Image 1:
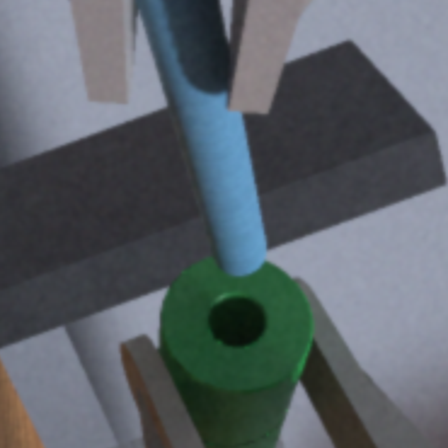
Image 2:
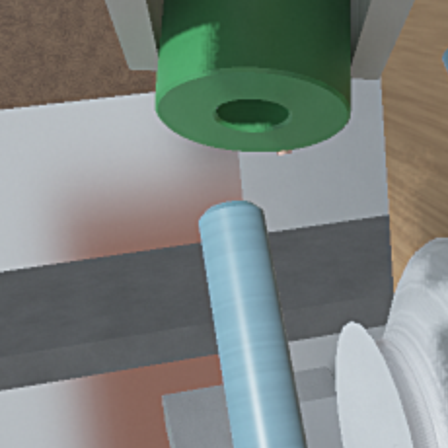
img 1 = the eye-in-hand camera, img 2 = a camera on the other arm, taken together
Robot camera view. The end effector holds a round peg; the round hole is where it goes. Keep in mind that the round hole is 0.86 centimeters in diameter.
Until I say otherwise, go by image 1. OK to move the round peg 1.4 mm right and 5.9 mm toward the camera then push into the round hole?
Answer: No. Tilt the round peg's tail end 10 degrees right and 7 degrees away from the camera, pivoting on its tip. Then make that move, and slide it straight in.
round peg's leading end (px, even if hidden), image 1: (240, 253)
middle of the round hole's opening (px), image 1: (236, 320)
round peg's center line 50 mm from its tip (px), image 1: (194, 65)
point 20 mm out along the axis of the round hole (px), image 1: (249, 256)
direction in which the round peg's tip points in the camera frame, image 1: [0.15, 0.44, 0.89]
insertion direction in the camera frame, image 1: [-0.04, 0.52, 0.85]
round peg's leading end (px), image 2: (230, 209)
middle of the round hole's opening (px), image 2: (252, 116)
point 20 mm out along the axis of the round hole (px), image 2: (245, 281)
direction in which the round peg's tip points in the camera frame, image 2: [-0.17, -0.91, 0.37]
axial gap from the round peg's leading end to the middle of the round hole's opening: 9.8 mm
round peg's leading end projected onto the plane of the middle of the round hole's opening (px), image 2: (233, 134)
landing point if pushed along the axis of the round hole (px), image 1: (234, 284)
